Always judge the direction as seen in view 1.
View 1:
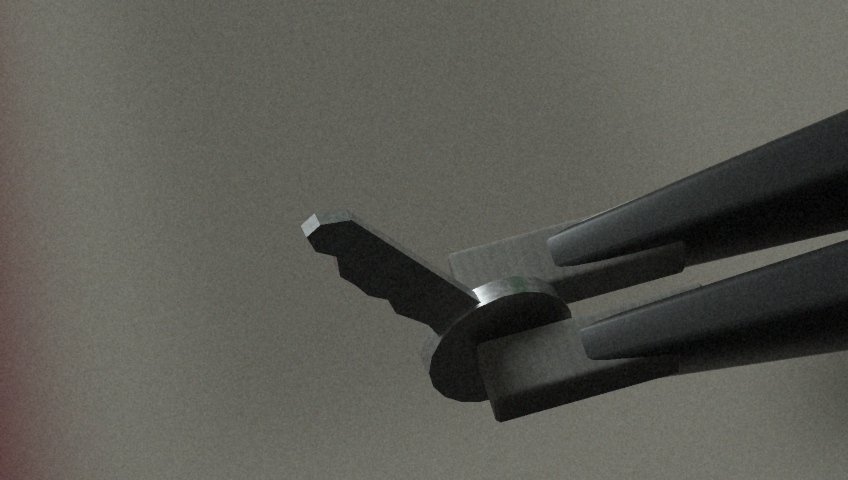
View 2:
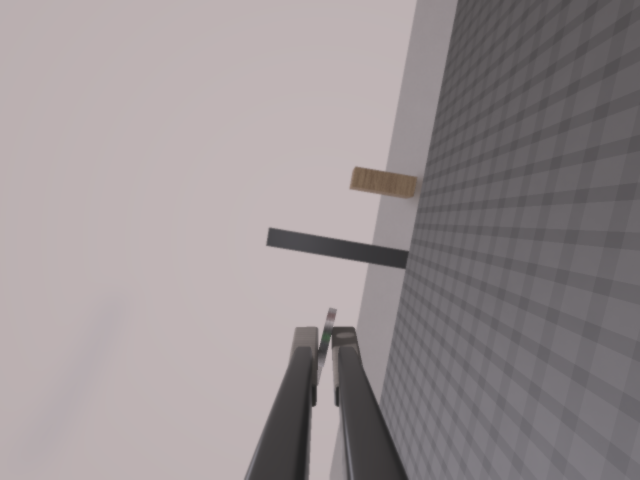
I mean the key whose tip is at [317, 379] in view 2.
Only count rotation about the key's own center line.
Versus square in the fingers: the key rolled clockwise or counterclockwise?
counterclockwise
